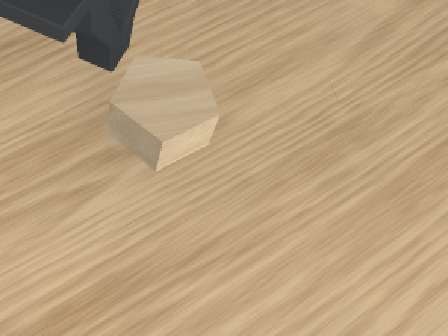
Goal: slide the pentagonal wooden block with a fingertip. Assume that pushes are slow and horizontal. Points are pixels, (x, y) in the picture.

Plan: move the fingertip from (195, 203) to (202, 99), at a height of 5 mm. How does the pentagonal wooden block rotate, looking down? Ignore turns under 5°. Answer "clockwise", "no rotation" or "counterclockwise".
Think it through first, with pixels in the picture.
In the picture, it goes mostly up.
The center of mass is at (161, 110). Projected to the push's height, it's at (160, 118).
The push's line passes right of the center of mass.
Pushing up, right of the center of mass, turns it counterclockwise.
Answer: counterclockwise
